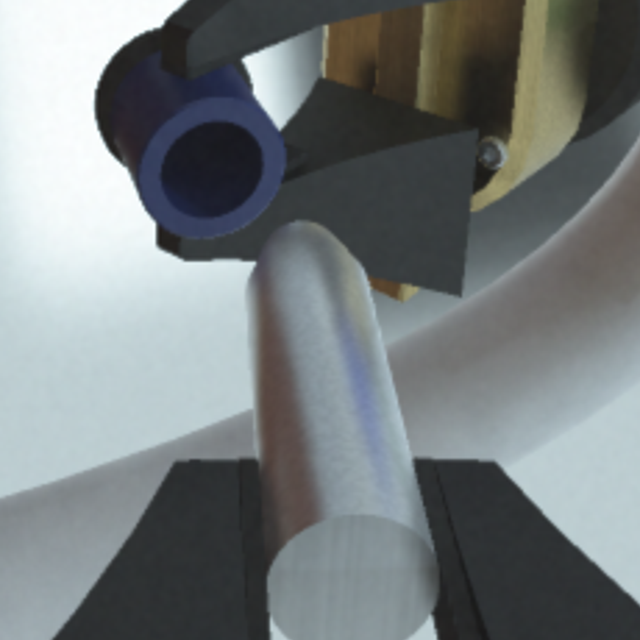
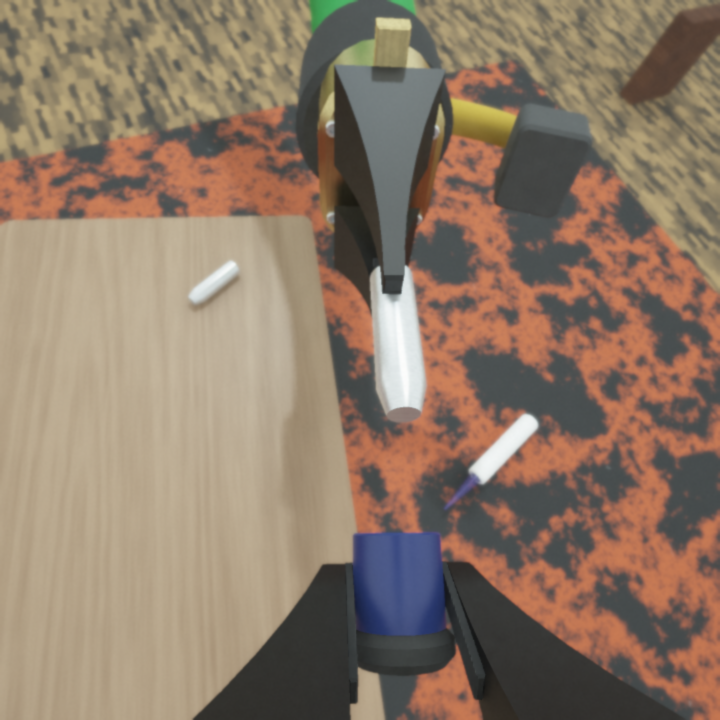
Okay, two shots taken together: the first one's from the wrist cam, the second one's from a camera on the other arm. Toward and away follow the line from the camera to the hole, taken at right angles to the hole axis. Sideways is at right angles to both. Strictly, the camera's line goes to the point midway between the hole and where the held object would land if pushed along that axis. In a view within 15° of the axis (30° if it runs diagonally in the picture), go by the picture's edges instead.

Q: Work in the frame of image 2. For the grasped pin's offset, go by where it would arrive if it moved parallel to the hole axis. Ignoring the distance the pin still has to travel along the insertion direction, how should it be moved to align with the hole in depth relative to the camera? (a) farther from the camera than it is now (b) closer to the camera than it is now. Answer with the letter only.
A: a
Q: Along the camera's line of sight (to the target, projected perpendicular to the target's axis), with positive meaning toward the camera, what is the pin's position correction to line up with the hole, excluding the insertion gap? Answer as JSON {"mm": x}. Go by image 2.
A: {"mm": -2.3}
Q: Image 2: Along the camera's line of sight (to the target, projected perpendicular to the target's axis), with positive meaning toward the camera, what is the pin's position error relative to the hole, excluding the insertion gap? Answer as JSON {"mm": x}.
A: {"mm": 2.3}
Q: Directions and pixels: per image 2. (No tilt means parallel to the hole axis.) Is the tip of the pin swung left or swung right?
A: It's swung right.
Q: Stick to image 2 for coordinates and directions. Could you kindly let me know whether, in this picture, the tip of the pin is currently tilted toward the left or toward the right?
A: The tip is tilted toward the right.
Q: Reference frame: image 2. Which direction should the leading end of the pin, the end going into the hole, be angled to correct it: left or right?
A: left
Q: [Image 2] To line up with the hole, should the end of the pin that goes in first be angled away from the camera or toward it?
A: away
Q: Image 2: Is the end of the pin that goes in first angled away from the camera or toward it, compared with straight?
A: toward
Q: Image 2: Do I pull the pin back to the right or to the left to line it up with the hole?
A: left
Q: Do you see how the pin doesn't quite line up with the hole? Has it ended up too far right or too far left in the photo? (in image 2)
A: It's ended up too far right.
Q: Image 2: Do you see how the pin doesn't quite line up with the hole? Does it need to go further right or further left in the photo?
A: It needs to go further left.
